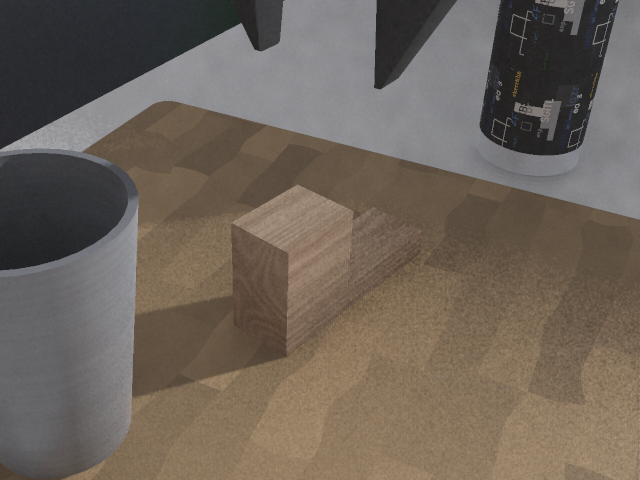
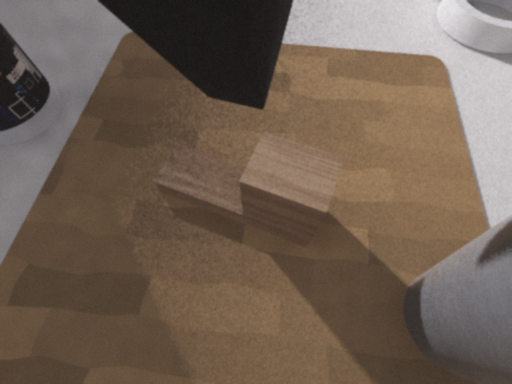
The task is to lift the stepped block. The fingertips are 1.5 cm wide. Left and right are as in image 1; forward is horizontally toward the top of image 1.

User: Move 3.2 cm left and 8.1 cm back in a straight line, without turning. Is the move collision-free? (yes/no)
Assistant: yes
